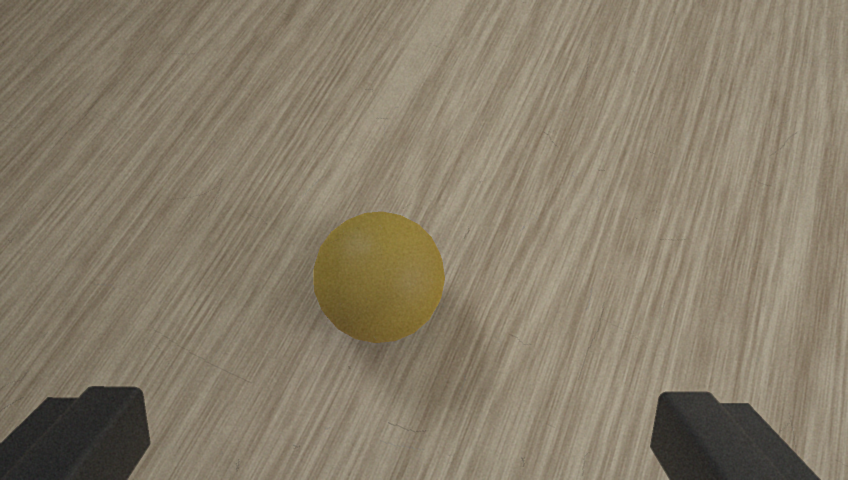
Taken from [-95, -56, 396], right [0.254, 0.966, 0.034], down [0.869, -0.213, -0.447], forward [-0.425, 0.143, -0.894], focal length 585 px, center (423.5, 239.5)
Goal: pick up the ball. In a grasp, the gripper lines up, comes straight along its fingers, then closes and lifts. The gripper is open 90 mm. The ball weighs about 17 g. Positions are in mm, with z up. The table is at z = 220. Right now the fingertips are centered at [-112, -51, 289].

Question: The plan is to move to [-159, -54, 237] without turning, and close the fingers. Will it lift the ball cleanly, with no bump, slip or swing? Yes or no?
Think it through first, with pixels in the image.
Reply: Open fingertips: [197, 291] and [508, 295]
Their height above the table: 17 mm
Way in: clear.
The fingers overlap it by 17 mm from their tips.
Width at the pads: 36 mm
Once gripped, the pads press on it about 10° from head-on.
Weight: about 17 g
Center of mass: [379, 276]
The pads can hold that.
Answer: Yes

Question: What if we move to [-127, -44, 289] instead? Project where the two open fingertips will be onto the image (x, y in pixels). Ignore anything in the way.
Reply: [181, 331] and [654, 337]

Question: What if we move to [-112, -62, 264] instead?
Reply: [138, 451] and [561, 453]

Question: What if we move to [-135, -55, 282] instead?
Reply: [136, 315] and [577, 321]

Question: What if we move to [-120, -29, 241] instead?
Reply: [304, 398] and [646, 401]

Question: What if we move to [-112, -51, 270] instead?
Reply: [183, 432] and [618, 435]
